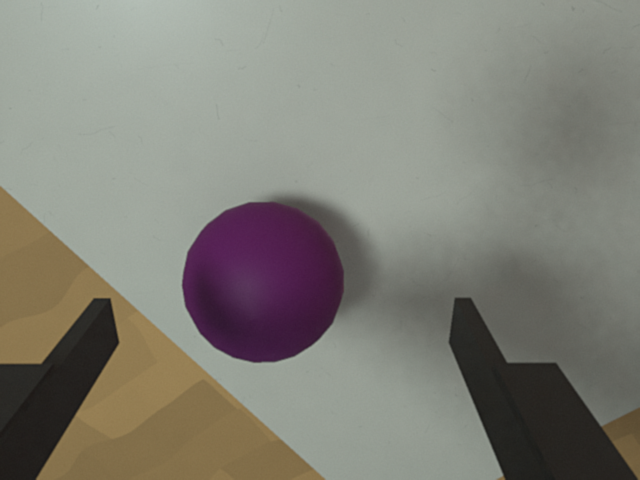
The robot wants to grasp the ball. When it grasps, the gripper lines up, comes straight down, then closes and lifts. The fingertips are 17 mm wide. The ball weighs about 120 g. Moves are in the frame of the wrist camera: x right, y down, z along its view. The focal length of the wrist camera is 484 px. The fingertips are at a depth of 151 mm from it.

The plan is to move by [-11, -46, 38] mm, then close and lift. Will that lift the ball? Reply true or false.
false

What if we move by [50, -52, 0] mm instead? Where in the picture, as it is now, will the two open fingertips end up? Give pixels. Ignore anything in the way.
[278, 151] and [611, 152]

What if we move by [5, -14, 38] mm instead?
[170, 266] and [437, 266]

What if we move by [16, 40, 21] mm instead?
[185, 421] and [477, 420]

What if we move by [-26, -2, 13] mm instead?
[57, 307] and [363, 307]
